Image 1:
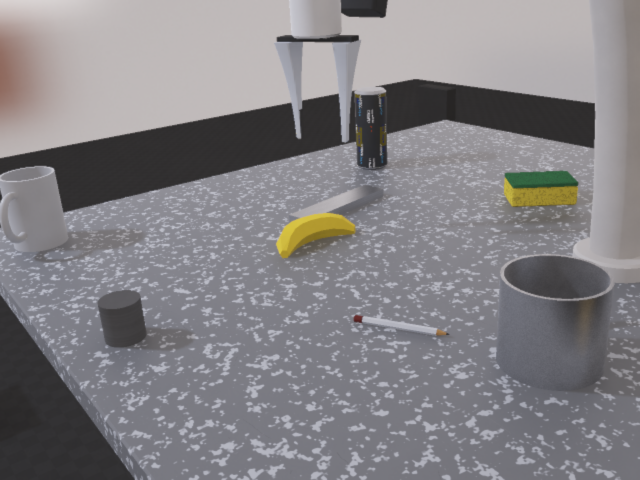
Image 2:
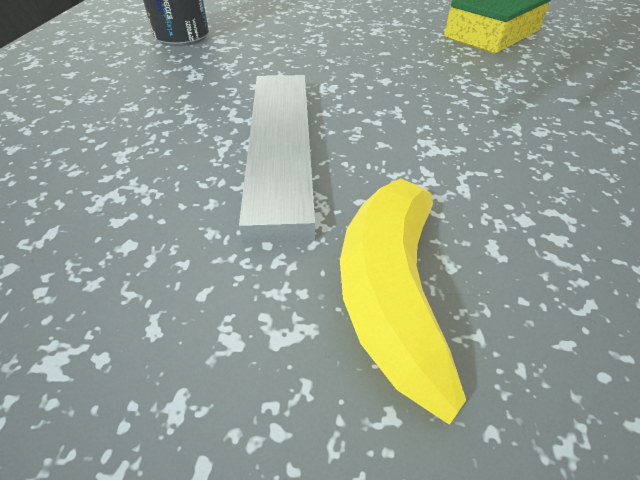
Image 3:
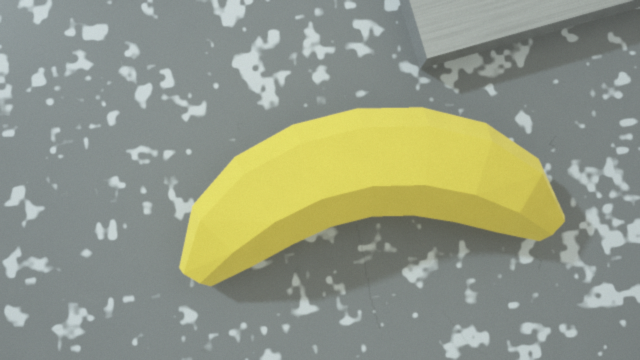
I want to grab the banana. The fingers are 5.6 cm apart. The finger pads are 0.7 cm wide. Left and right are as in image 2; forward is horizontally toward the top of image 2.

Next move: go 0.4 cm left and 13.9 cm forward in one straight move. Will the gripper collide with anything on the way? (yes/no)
no
